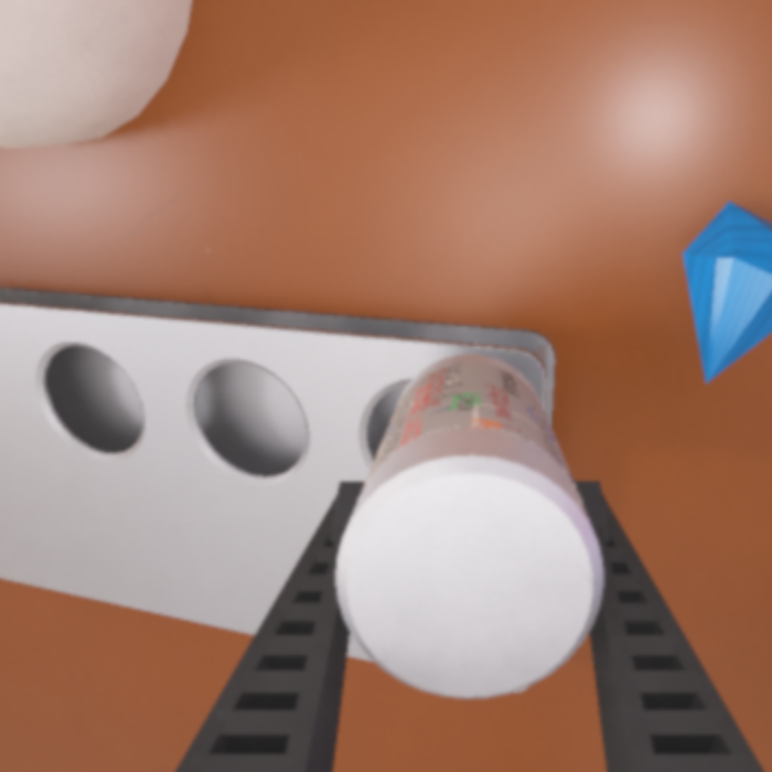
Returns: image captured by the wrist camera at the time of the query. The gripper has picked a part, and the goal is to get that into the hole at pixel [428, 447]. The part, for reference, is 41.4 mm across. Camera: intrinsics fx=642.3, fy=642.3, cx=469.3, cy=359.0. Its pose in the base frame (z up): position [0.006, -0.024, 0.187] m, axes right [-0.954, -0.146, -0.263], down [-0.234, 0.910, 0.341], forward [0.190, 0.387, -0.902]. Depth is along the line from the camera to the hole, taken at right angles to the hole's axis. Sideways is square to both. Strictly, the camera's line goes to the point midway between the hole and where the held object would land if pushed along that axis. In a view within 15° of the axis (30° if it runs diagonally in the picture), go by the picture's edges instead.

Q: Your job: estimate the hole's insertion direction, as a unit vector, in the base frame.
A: [0.00, 0.00, -1.00]
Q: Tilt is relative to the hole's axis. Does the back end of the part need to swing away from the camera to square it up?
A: Yes
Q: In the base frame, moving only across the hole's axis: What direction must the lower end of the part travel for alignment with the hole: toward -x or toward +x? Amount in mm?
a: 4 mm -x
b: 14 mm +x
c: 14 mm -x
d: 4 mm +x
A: b
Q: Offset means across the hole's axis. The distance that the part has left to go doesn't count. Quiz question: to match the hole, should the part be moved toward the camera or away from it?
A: Away from it
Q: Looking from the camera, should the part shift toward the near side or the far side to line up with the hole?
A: Far side
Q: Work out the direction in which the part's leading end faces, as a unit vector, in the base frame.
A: [0.23, 0.19, -0.95]
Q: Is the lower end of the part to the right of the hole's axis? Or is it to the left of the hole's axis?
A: right
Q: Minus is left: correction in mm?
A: -7 mm
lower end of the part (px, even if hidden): [469, 426]
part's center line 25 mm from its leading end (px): [469, 458]
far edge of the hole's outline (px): [398, 494]
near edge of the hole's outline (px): [460, 396]
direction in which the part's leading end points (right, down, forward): [0.00, -0.20, 0.98]
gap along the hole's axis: 13 mm
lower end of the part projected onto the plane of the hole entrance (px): [481, 407]
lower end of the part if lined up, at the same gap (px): [413, 468]
